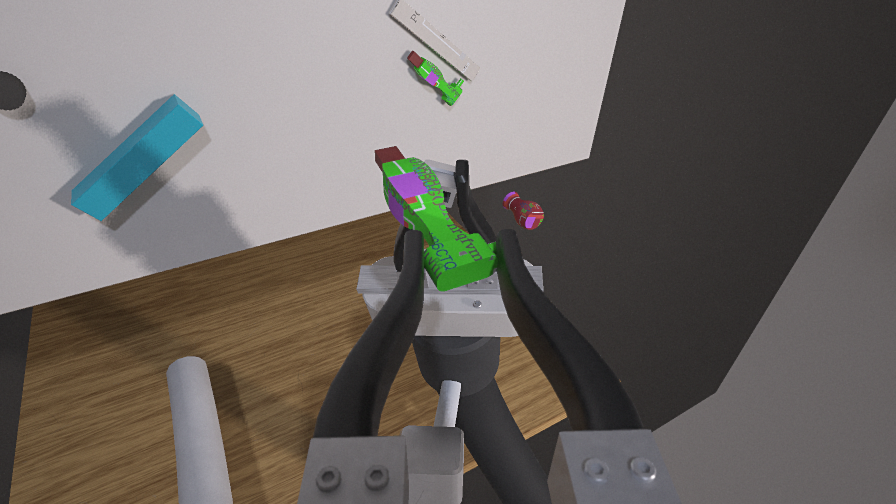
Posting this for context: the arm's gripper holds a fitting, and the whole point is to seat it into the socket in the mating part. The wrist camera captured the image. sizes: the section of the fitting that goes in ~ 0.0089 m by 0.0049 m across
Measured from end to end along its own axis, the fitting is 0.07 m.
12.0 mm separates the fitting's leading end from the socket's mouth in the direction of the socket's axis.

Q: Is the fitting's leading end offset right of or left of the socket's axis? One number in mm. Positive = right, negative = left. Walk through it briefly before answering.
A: Tip at (385, 153), socket at (439, 195)
Gap along the axis ≈ 12.0 mm
Pushed straight in, it lands at (387, 142)
Its miss has a component of 53.2 px left
Scale that way ≈ 2.37 px/mm
Offset = 53.2 / 2.37 = 22.4 mm
Final answer: -22.4
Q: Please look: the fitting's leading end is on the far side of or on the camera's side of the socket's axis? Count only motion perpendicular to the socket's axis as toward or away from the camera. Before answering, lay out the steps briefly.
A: Tip at (385, 153), socket at (439, 195)
Gap along the axis ≈ 12.0 mm
Pushed straight in, it lands at (387, 142)
Its miss has a component of 51.4 px towards the camera
Scale that way ≈ 2.22 px/mm
Offset = 51.4 / 2.22 = 23.2 mm
Final answer: Camera's side
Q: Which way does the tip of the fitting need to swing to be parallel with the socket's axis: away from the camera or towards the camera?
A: Away
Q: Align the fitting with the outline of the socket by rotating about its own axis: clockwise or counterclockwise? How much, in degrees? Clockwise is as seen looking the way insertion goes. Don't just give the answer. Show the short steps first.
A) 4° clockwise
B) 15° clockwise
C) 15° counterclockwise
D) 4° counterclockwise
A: Across its tip, its midline runs from (375, 155) to (395, 151)
Matched to the socket, that would run from (375, 152) to (395, 153)
So it's rolled about 15° counterclockwise
Final answer: B
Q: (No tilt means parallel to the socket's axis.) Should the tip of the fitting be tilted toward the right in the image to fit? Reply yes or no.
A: yes
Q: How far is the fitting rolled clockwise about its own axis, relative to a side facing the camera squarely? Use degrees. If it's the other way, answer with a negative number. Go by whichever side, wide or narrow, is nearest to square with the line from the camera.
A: +28
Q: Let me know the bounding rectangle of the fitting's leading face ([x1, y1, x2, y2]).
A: [374, 145, 395, 160]
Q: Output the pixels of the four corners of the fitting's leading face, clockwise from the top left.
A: (374, 150), (395, 145), (395, 156), (375, 160)
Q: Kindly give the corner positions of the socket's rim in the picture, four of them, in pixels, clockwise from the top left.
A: (430, 187), (451, 192), (447, 202), (427, 198)
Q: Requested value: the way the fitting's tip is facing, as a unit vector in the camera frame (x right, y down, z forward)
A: [-0.44, -0.65, 0.62]
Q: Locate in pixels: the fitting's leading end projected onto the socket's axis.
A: (440, 208)
